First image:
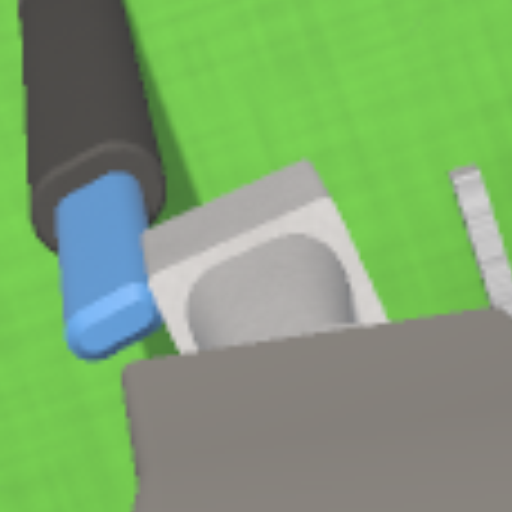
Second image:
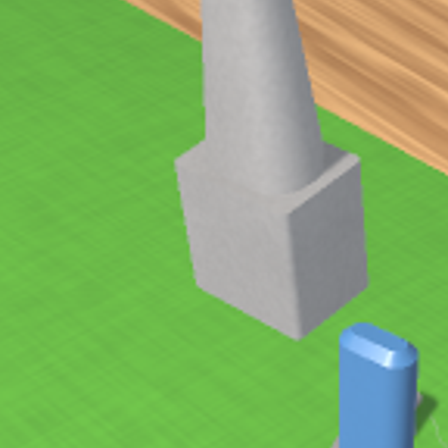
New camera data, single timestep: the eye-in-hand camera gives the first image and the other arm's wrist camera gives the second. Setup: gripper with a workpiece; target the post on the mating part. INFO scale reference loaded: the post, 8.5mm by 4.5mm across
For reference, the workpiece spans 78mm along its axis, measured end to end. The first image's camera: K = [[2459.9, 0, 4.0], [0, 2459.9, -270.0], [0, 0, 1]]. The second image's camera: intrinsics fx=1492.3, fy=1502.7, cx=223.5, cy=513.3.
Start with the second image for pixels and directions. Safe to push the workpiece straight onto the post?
No. Tilt the workpiece's back end 4° to the right and 3° further from the camera, pivoting on its leading end. Turn it 5° anticlockwise, as seen from its back end. Move the workpiece 10 mm to the right and 7 mm nearer to the camera. Then slide it straight on.
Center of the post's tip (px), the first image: (116, 327)
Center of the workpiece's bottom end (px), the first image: (251, 256)
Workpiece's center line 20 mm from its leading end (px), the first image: (274, 321)
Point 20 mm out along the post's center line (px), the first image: (129, 424)
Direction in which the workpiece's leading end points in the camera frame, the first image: [0.02, -0.01, 1.00]
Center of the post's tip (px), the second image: (379, 336)
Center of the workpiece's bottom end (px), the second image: (281, 286)
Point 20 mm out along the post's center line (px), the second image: (384, 154)
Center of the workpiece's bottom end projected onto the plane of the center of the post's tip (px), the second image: (281, 292)
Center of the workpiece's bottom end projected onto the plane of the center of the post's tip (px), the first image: (250, 254)

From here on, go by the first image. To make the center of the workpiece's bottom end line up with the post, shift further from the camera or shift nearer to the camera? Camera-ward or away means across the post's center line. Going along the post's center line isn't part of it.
Further

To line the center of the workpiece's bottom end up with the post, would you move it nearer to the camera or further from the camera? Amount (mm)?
Further, 3 mm
